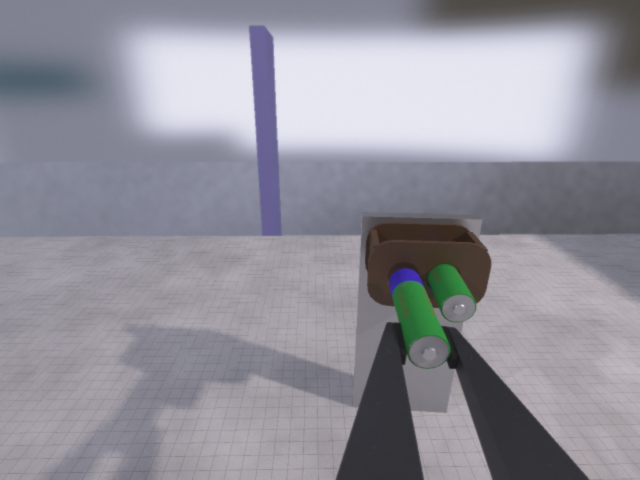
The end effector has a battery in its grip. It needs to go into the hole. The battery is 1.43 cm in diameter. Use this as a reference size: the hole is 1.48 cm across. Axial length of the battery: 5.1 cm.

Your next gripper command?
It's lined up and straight, so guide it straight in.
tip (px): (404, 282)
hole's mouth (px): (403, 276)
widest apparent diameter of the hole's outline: 32 px
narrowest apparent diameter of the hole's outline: 27 px
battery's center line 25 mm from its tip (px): (414, 311)
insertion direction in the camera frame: [0.07, -0.38, 0.92]
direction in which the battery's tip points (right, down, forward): [0.05, -0.36, 0.93]
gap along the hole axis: 5 mm
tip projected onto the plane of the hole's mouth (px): (403, 277)
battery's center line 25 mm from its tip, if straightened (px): (413, 312)
